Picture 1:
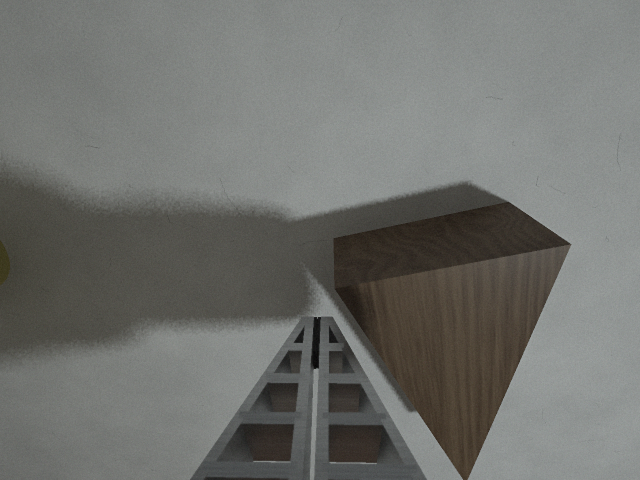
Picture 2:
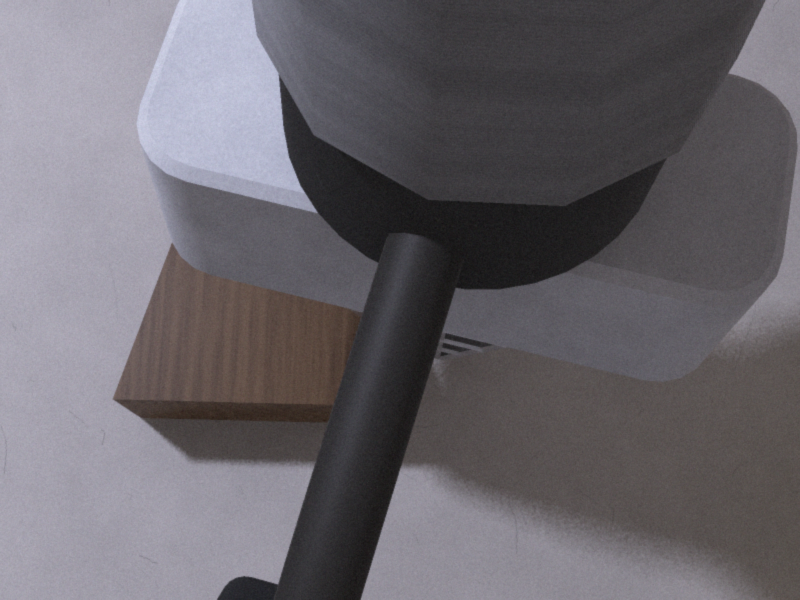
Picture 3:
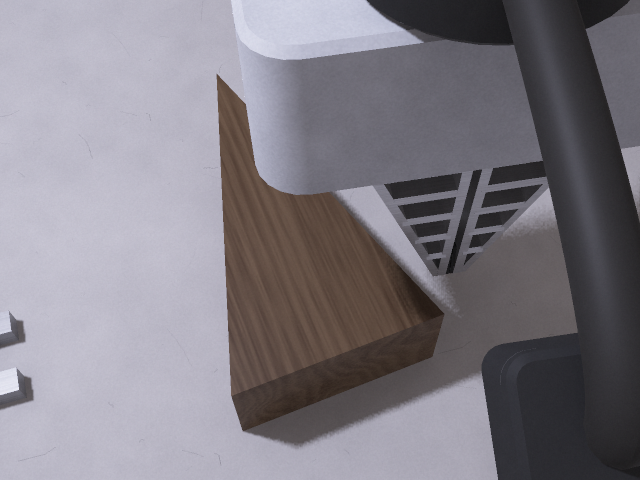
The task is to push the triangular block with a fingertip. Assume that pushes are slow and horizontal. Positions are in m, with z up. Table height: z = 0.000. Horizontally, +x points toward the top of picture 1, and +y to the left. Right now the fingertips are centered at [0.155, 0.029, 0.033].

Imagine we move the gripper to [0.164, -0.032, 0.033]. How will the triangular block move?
It slides, and turns clockwise by about 40° (seen from above).

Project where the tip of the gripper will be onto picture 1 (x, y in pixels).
[476, 310]

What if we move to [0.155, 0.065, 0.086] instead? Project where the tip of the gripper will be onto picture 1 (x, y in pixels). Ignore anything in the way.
[171, 463]
